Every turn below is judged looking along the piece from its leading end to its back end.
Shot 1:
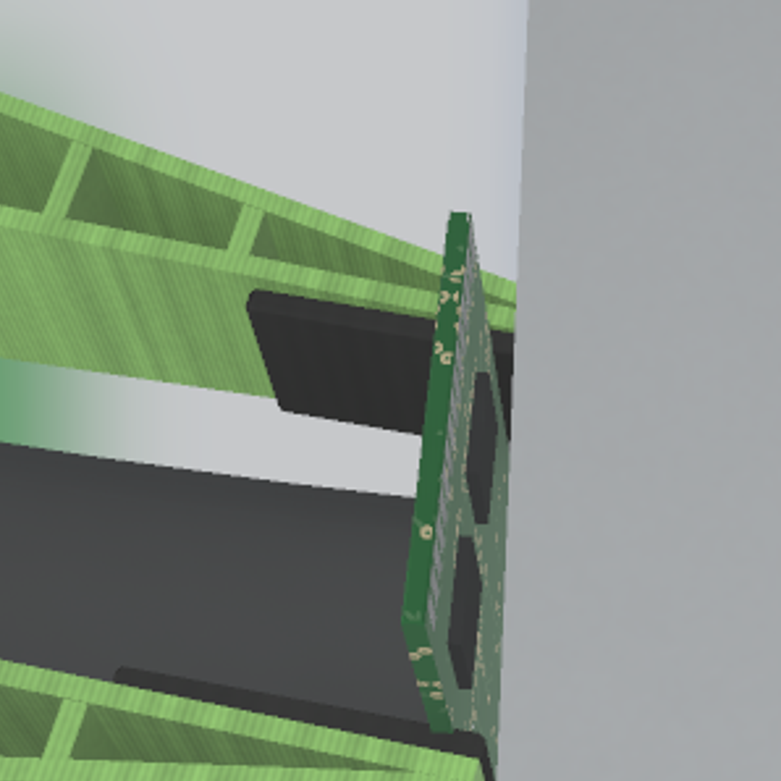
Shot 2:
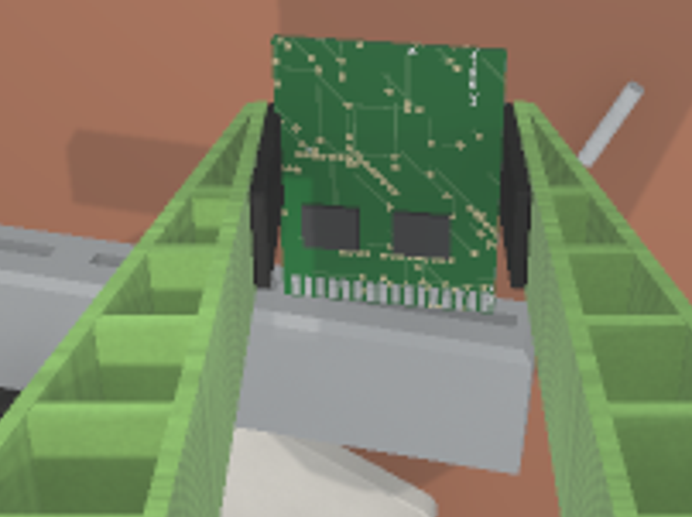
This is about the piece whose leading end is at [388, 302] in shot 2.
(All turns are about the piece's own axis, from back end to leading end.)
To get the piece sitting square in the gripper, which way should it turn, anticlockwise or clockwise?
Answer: Clockwise
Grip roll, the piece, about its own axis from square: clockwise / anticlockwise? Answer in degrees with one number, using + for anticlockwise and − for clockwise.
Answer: 9
